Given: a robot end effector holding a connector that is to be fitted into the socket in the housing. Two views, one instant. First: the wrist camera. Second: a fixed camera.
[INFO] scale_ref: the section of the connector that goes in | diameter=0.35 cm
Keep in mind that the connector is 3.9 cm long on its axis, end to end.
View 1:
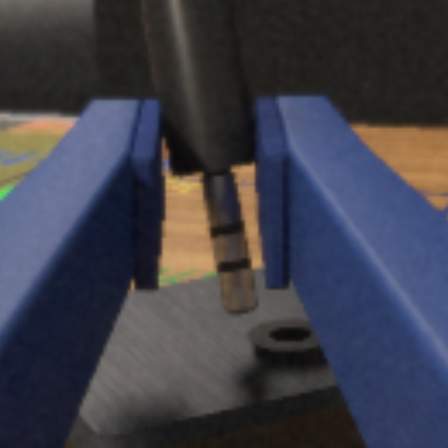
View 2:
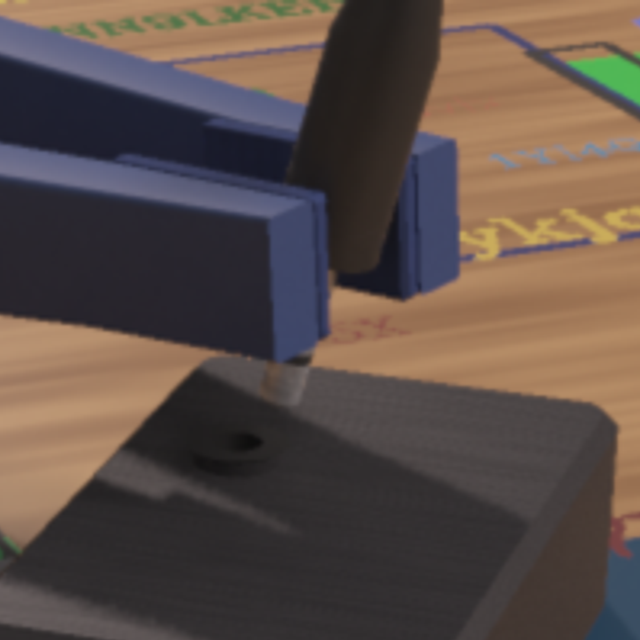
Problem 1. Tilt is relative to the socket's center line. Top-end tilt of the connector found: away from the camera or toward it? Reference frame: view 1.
The top end is tilted 12° away from the camera.

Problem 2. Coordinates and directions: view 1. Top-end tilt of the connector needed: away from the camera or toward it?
The top end needs tilting 12° toward the camera.

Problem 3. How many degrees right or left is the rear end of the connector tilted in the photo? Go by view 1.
7° left.

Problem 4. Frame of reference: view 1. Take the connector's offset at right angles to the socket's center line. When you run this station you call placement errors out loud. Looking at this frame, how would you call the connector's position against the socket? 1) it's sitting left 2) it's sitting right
1

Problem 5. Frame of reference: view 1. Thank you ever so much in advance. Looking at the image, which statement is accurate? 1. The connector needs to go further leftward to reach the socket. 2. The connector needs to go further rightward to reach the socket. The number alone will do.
2

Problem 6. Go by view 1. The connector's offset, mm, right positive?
-5 mm
